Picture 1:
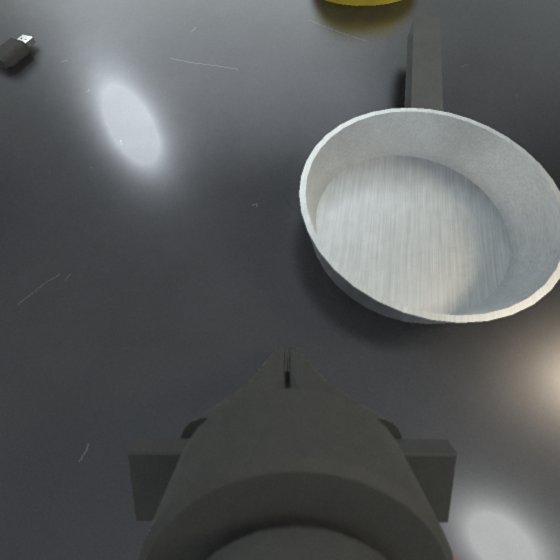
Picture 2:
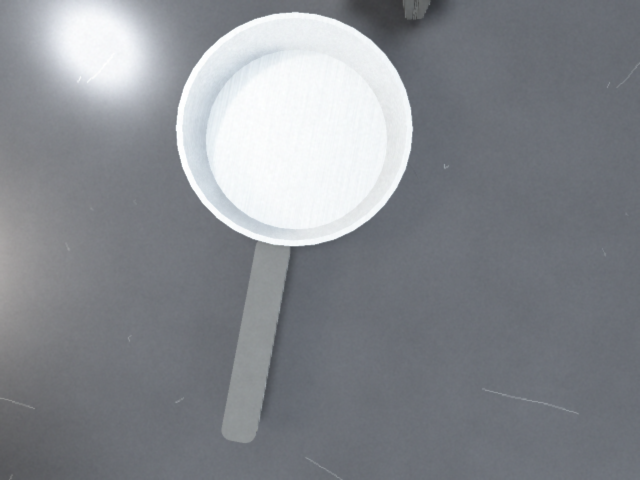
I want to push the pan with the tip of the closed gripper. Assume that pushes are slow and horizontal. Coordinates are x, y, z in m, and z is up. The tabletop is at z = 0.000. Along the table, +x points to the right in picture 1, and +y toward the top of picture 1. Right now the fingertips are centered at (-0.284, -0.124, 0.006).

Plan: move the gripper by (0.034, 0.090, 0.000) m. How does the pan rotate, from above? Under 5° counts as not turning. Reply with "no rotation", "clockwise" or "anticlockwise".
clockwise

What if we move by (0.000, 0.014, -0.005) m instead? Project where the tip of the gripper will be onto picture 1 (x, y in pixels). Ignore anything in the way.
(286, 329)
